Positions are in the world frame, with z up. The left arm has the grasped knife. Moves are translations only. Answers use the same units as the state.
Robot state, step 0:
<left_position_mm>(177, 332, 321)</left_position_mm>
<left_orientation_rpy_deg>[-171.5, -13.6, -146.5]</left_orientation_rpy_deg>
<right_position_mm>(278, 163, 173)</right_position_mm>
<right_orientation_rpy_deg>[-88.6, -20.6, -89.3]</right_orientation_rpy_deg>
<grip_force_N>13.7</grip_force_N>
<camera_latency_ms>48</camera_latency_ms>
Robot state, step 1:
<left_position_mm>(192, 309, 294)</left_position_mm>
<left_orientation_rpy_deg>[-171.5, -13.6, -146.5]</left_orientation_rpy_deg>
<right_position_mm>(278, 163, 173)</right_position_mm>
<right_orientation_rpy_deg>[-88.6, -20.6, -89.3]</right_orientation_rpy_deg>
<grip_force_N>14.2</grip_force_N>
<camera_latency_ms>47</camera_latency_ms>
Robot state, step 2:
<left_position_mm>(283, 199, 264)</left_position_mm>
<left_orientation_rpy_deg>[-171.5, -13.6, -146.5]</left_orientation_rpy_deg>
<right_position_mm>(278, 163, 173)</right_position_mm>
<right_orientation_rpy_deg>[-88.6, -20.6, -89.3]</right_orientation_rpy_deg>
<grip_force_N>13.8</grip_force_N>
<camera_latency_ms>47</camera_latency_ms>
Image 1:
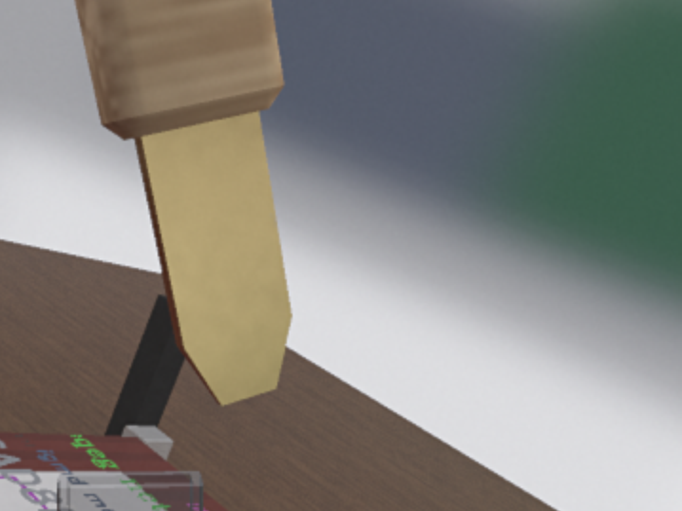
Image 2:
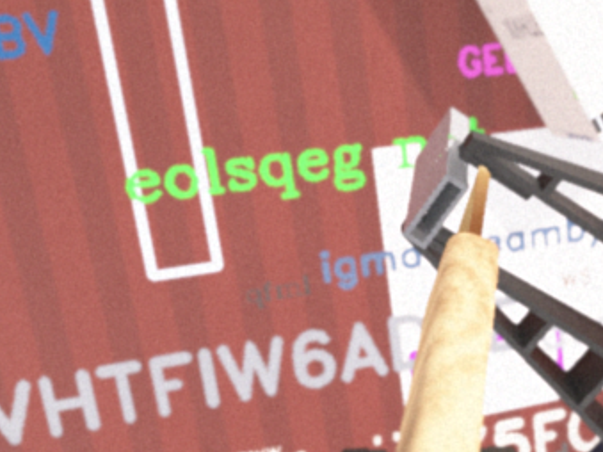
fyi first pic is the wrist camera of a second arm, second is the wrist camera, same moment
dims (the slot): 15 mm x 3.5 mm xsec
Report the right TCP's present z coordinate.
173 mm

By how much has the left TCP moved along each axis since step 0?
(106, -133, -57)

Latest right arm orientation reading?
[-88.6, -20.6, -89.3]
